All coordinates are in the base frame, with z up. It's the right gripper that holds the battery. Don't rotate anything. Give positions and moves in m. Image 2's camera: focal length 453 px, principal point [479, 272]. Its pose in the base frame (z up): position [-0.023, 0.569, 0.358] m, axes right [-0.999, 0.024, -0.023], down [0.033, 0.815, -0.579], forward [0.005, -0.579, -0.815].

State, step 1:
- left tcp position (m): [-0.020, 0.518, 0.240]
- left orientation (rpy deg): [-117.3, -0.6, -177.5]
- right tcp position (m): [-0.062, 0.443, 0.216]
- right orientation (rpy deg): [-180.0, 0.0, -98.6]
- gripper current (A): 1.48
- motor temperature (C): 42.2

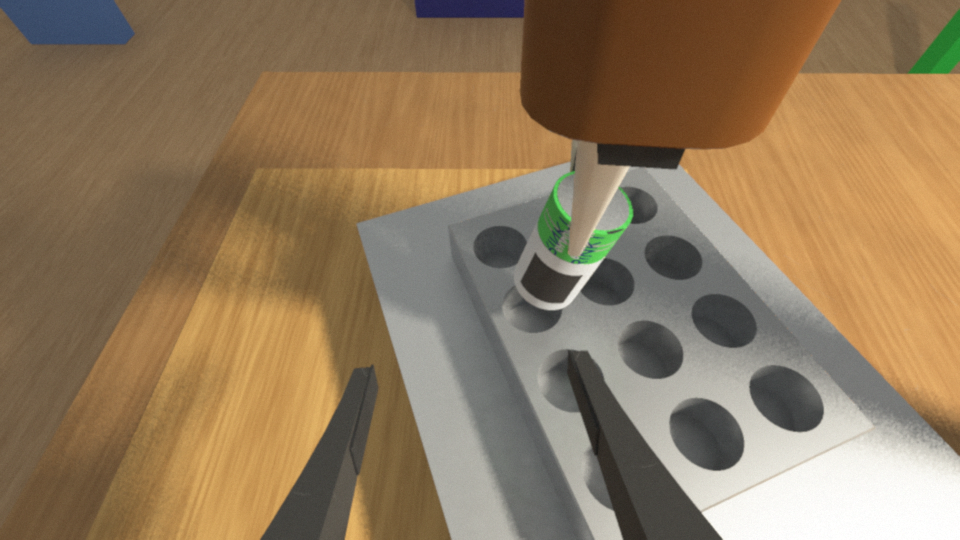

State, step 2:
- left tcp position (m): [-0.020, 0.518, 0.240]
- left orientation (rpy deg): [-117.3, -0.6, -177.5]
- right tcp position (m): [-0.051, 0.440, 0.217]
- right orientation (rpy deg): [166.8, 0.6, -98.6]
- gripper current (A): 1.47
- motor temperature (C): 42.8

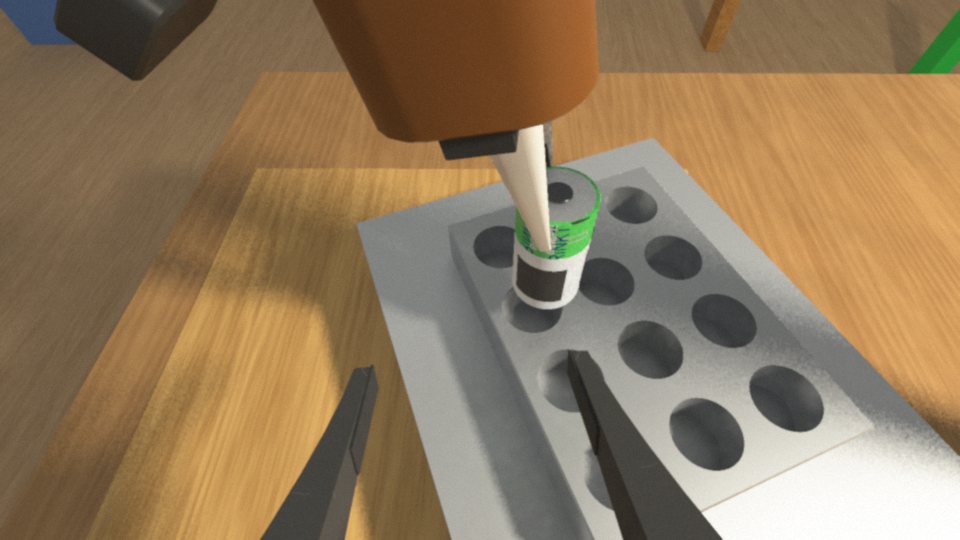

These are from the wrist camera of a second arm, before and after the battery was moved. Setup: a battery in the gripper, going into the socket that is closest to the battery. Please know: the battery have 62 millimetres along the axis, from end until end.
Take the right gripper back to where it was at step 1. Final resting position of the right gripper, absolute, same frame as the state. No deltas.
[-0.062, 0.443, 0.216]
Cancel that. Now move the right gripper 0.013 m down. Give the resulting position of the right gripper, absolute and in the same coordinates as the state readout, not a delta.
[-0.051, 0.440, 0.204]
